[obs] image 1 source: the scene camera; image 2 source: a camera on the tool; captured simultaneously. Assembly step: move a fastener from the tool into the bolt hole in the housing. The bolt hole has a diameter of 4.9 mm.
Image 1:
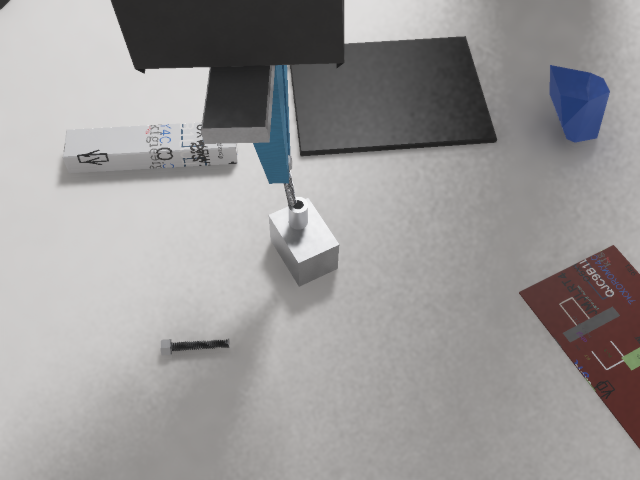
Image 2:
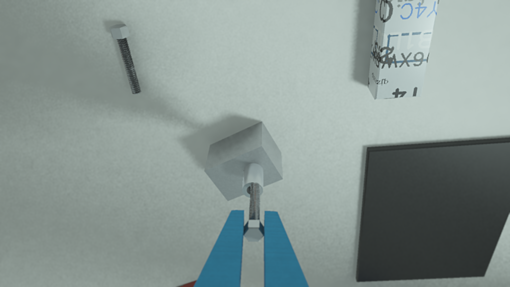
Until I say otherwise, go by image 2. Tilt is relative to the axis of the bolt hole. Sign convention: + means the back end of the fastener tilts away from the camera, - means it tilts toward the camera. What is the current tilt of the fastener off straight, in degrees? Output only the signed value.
-6
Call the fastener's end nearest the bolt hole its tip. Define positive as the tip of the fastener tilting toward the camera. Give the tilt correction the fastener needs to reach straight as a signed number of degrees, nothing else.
6
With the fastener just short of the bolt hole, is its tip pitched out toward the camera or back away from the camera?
Back away from the camera
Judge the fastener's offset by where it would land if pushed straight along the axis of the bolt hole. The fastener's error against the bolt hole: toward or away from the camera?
Toward
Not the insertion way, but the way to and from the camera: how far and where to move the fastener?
2.5 mm farther from the camera
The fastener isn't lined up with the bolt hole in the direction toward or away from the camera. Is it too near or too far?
Too near
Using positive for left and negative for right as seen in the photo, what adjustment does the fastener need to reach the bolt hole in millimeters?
+1.1 mm
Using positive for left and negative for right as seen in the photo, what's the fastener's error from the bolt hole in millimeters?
-1.1 mm
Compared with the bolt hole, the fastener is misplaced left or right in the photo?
Right
